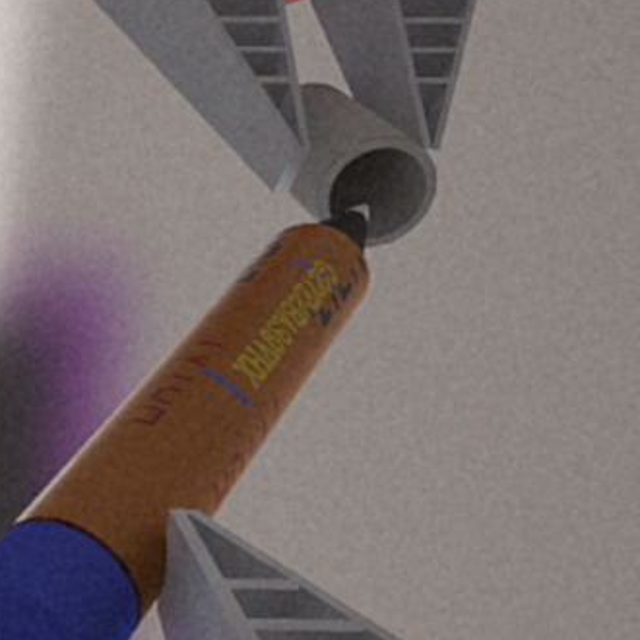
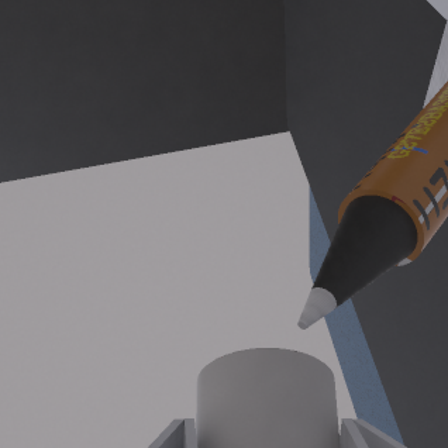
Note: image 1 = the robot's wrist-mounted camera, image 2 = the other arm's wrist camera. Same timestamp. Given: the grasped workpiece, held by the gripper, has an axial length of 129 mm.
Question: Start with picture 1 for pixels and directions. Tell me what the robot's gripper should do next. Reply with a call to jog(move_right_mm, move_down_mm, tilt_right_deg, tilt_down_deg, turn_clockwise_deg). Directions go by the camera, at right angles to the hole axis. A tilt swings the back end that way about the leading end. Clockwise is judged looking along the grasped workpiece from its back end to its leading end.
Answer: jog(6.5, 0.7, 34, -5, 0)
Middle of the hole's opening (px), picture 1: (377, 194)
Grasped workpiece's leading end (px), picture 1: (363, 208)
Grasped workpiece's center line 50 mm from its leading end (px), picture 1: (270, 327)
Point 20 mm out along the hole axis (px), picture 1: (420, 230)
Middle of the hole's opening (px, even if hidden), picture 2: (264, 381)
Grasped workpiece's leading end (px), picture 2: (301, 325)
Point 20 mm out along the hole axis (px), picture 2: (262, 282)
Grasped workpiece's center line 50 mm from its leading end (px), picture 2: (425, 171)
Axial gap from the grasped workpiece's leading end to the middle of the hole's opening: 11 mm
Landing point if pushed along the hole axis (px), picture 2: (305, 380)
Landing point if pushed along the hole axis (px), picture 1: (343, 190)

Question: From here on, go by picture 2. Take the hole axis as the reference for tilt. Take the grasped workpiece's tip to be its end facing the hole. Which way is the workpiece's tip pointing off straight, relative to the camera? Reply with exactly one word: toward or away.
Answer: toward

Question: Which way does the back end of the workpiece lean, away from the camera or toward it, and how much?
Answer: Away from the camera, 12.7 degrees.
